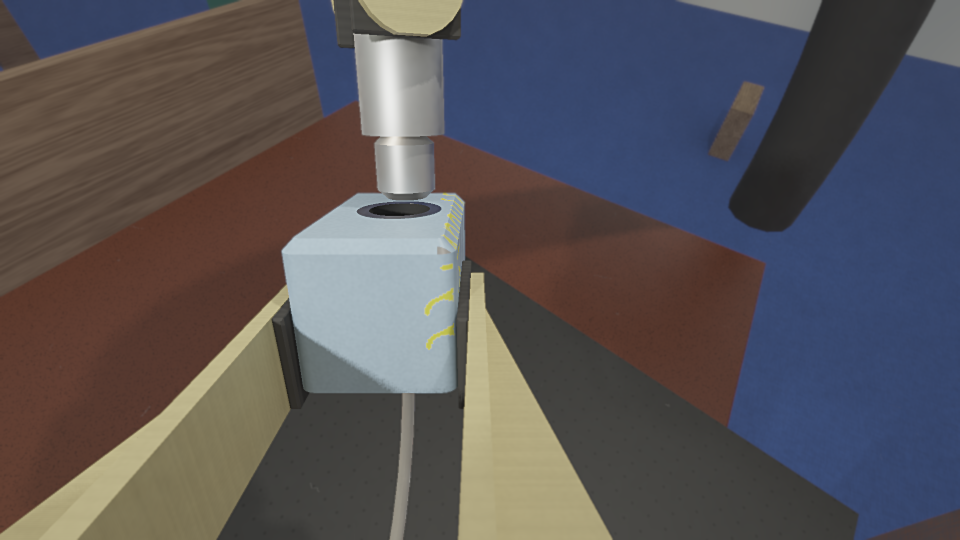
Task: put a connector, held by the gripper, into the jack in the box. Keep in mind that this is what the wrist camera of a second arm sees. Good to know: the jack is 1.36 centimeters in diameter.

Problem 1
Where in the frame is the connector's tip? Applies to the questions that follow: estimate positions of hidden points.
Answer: (407, 196)
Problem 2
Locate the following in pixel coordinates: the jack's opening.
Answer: (399, 209)
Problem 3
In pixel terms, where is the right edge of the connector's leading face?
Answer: (426, 196)
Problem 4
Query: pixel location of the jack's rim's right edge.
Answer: (430, 208)
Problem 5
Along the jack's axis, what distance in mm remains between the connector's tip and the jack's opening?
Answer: 2.2 mm
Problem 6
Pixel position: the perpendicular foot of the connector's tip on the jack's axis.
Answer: (399, 199)
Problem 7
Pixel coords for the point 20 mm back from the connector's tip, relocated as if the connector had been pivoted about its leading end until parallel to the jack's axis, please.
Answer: (402, 104)
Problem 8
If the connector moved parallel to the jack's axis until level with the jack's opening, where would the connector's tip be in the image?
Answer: (407, 206)
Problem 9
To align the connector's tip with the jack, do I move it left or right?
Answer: left
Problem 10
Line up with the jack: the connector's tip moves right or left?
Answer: left
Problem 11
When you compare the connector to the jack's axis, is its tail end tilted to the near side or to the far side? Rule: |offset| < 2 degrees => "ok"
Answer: ok
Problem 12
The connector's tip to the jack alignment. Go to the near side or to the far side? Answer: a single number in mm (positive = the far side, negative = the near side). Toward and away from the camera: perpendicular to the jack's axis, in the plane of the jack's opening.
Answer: -3.7
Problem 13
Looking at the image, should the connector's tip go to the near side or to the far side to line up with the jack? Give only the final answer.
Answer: near side
